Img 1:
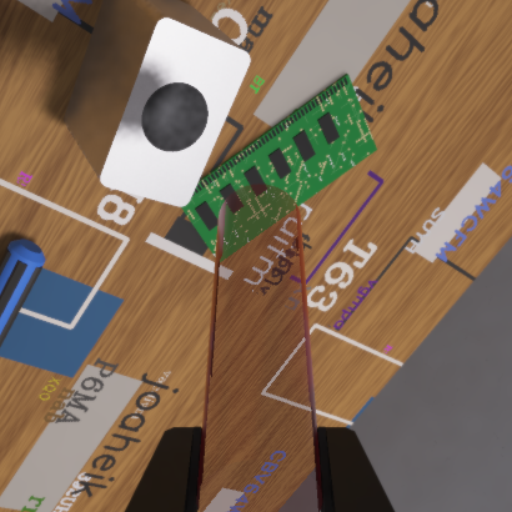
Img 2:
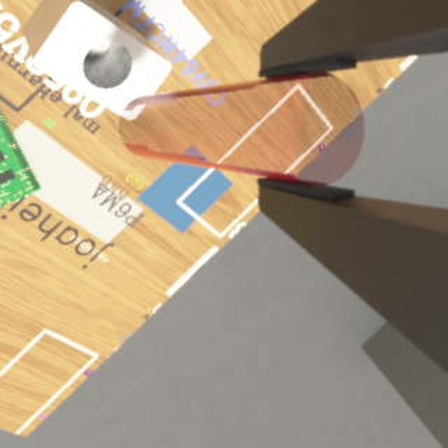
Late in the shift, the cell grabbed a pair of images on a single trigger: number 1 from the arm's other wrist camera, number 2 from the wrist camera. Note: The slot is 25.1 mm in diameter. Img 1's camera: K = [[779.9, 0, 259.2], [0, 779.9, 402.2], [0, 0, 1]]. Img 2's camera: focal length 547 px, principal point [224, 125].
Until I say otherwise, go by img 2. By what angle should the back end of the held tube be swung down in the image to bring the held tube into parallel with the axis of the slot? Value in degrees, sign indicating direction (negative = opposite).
+23
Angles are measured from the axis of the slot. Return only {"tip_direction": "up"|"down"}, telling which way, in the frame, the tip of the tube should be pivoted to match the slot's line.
{"tip_direction": "up"}
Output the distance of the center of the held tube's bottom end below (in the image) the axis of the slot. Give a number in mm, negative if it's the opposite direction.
-1
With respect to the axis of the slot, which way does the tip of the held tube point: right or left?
Left
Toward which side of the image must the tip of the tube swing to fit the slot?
Right
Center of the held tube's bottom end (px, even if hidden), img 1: [259, 220]
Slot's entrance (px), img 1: [175, 118]
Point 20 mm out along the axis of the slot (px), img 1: [195, 141]
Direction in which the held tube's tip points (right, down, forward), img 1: [0.00, -0.68, 0.73]
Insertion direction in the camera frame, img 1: [-0.41, -0.63, 0.65]
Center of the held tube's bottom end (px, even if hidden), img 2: [148, 126]
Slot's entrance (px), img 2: [107, 65]
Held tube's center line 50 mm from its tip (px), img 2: [204, 127]
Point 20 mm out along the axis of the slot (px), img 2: [117, 79]
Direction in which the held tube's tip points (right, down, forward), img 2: [-0.47, 0.00, 0.88]
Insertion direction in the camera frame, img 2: [-0.40, -0.42, 0.82]
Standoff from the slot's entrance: 74 mm
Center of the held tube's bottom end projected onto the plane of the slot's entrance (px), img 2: [105, 64]
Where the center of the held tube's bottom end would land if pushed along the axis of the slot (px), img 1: [174, 121]
